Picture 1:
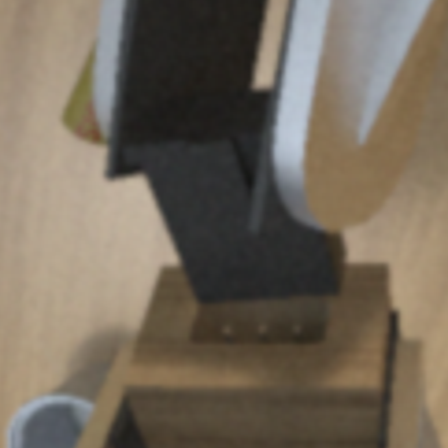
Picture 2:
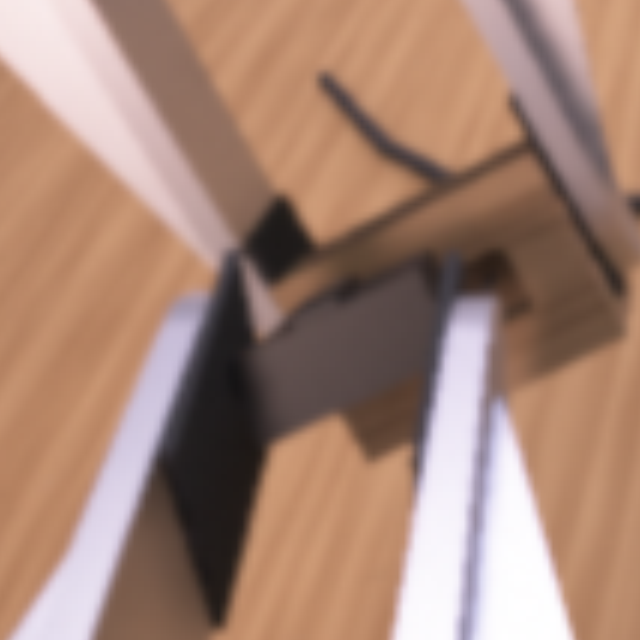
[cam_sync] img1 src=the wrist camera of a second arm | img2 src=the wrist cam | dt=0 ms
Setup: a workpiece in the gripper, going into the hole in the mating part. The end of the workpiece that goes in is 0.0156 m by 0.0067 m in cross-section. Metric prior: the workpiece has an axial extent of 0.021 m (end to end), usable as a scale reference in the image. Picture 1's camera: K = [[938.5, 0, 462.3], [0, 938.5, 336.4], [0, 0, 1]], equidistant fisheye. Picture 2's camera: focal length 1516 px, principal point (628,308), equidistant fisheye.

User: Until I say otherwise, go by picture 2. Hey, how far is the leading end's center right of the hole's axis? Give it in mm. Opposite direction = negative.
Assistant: -5
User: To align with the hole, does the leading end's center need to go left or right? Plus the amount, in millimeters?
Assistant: Right, 5 mm
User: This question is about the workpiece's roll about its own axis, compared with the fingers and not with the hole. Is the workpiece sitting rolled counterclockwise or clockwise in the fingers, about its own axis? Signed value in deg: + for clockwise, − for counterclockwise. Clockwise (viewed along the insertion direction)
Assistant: -27
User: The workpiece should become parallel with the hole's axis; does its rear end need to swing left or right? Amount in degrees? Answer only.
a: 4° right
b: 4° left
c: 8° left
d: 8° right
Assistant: b
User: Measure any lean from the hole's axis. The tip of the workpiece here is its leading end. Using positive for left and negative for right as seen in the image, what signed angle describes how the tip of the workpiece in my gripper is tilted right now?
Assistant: 4°
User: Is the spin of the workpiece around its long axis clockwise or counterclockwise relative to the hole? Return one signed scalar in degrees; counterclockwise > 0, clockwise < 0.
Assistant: -1
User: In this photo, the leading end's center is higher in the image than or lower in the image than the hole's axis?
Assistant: Higher
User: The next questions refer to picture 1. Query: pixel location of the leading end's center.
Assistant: (272,278)
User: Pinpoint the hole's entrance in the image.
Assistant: (259,321)
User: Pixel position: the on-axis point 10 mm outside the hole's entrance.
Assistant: (246,255)
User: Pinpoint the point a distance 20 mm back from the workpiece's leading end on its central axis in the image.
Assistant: (221,122)
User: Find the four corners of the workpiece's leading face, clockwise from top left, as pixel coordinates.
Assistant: (208,261), (348,251), (341,298), (195,306)
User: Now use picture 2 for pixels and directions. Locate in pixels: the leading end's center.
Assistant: (370,316)
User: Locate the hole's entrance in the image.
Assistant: (445,313)
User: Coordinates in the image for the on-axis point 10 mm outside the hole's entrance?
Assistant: (431,339)
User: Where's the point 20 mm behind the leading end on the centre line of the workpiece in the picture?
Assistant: (340,358)
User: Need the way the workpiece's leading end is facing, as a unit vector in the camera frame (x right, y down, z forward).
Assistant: [-0.05, -0.15, 0.99]
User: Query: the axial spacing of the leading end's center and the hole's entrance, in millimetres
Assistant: 11 mm
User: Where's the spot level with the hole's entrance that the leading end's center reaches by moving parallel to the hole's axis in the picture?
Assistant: (390,290)
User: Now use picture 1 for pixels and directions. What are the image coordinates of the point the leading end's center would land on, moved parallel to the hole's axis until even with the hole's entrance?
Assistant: (285,349)
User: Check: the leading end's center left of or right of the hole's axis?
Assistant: Right
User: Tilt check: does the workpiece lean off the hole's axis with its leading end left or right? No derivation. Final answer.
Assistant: Right
